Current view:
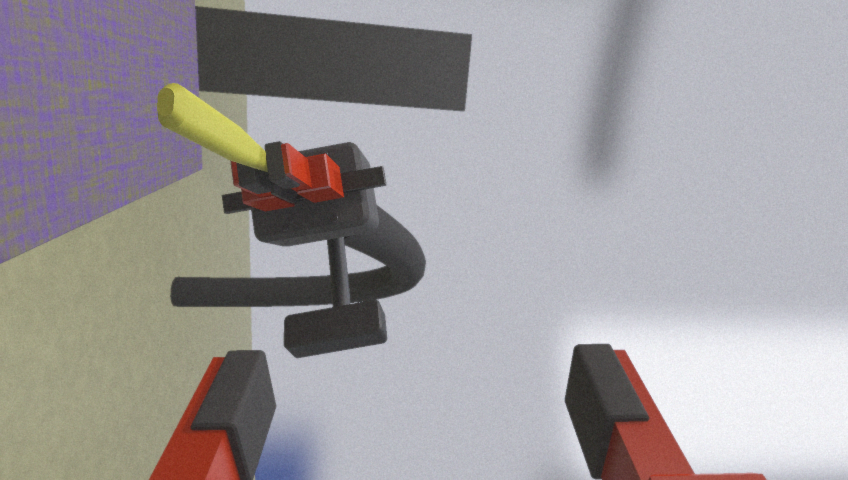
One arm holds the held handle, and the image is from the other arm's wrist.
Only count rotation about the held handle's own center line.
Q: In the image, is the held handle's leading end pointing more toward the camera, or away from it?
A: toward
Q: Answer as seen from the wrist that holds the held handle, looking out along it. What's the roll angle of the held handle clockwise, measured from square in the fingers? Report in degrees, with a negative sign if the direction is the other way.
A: -12
